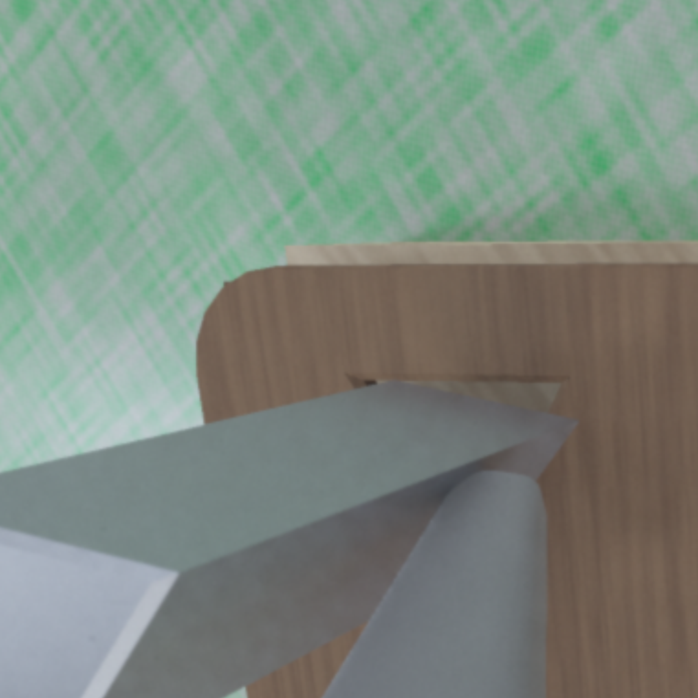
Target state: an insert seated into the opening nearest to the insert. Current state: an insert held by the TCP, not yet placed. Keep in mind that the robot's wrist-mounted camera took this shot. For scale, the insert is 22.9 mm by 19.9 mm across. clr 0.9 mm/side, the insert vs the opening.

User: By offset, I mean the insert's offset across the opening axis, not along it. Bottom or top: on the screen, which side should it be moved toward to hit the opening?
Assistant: top
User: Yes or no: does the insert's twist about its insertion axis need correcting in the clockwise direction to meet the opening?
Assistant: No
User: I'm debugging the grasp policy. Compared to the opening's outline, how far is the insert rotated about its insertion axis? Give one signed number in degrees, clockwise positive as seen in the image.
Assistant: 10°
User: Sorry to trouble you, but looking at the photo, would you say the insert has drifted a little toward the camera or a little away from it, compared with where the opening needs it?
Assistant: toward
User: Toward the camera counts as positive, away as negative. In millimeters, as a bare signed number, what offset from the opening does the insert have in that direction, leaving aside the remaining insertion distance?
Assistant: 5.7
